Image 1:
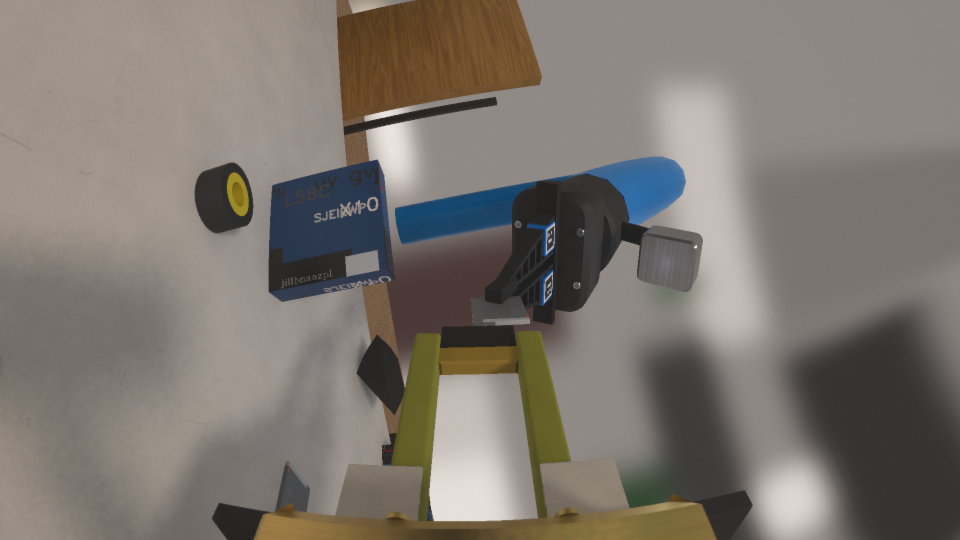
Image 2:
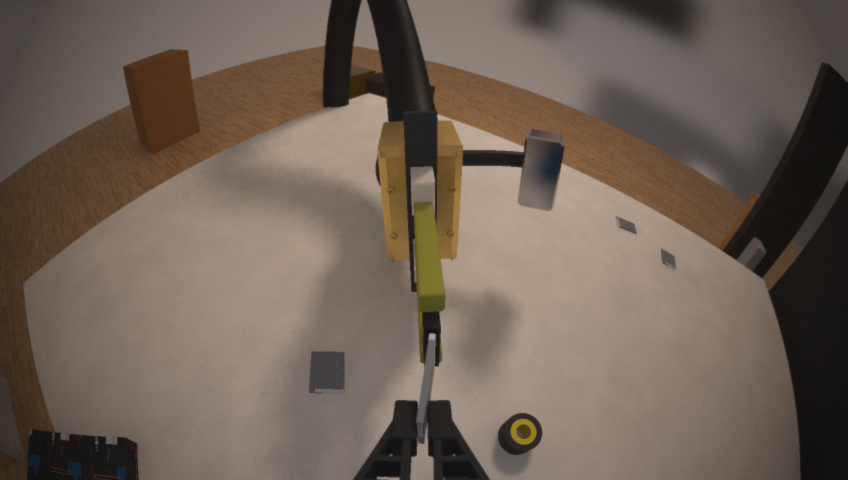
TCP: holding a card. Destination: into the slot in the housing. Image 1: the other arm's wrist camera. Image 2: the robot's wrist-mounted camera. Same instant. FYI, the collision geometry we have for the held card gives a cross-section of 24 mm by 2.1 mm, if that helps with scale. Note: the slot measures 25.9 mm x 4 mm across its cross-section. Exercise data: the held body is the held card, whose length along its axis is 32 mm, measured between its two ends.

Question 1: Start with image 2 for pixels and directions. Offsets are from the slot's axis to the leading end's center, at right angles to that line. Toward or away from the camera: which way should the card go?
Away from the camera

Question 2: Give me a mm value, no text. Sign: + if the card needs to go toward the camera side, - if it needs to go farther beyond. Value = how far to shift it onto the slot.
-10

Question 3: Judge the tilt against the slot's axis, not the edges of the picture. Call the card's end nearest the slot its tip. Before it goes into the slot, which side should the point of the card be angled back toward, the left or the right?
It should be angled back toward the left.

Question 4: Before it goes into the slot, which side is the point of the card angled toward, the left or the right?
It's angled toward the right.

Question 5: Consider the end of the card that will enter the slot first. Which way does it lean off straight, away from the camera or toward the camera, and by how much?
Toward the camera, 2°

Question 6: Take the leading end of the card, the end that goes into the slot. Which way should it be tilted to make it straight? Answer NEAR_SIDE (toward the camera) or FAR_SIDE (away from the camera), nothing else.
FAR_SIDE
